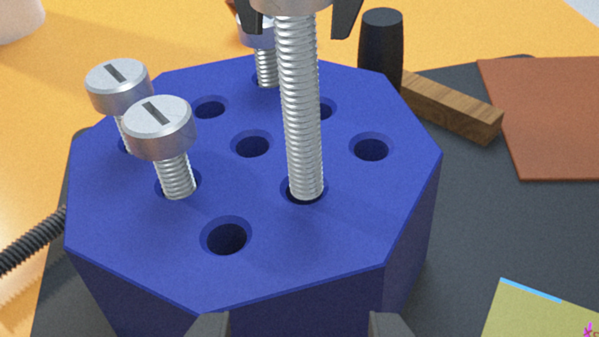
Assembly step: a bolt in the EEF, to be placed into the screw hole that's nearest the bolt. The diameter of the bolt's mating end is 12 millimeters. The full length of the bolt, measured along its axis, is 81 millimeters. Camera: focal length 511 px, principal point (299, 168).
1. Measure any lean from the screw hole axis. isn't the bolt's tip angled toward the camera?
yes
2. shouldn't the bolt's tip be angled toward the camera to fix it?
no
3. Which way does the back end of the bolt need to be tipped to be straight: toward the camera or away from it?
The back end needs to be tipped toward the camera.
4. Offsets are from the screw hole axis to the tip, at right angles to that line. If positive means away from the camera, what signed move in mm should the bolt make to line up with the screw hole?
+1.6 mm
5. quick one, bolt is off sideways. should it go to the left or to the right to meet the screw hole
to the left
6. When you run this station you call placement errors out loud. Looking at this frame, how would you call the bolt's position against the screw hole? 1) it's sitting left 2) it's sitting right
2
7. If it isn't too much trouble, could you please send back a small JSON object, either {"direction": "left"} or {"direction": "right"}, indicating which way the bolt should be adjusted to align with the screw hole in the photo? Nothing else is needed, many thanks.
{"direction": "left"}
